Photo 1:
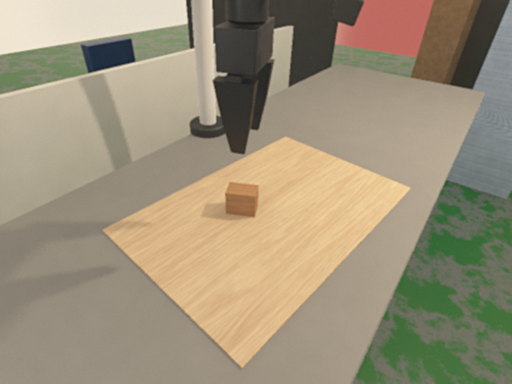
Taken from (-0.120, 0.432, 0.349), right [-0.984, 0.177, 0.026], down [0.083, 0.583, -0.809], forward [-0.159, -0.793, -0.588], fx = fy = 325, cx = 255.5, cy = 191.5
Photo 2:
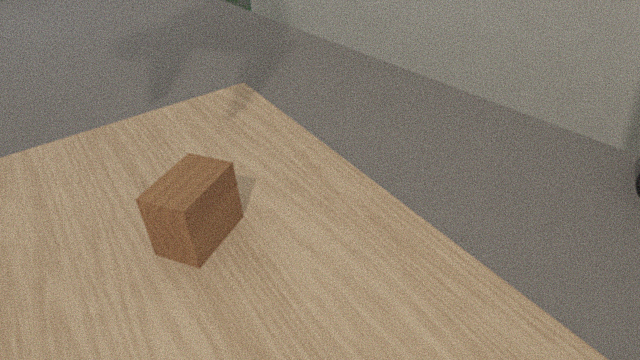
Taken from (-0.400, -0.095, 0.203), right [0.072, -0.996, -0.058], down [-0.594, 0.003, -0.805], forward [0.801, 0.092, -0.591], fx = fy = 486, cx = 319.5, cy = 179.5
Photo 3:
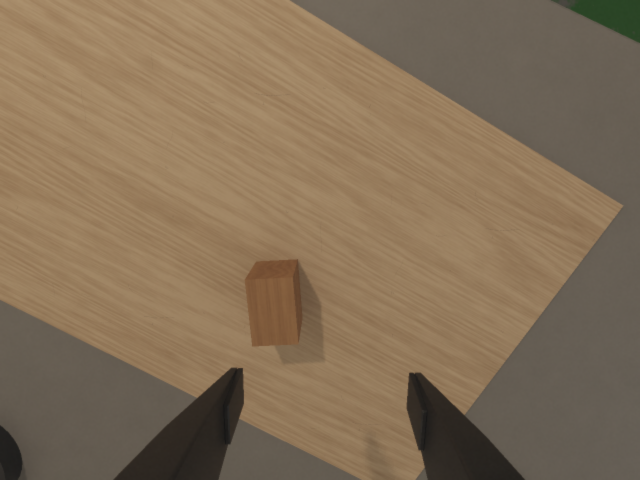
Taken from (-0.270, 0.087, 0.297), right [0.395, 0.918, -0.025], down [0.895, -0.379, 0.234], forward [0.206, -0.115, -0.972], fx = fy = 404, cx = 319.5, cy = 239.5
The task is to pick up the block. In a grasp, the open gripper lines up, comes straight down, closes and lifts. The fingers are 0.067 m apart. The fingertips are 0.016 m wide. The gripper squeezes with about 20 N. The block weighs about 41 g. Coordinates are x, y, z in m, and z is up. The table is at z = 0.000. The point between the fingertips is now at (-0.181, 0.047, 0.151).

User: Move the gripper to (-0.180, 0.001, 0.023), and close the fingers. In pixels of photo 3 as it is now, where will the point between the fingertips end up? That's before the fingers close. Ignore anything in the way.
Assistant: (269, 307)

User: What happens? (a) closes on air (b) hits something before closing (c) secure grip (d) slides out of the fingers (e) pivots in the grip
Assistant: c
